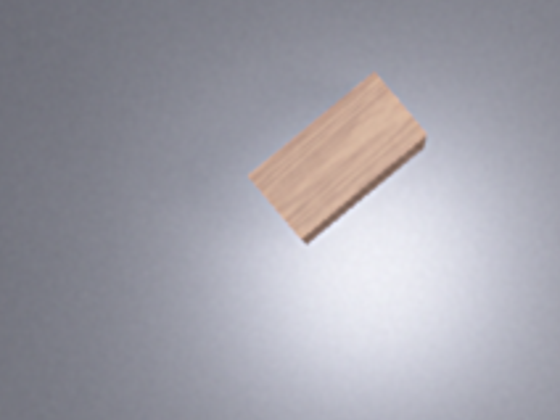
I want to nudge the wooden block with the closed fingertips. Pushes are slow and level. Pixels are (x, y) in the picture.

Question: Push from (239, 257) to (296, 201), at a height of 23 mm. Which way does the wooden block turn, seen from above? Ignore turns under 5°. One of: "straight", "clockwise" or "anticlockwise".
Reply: straight
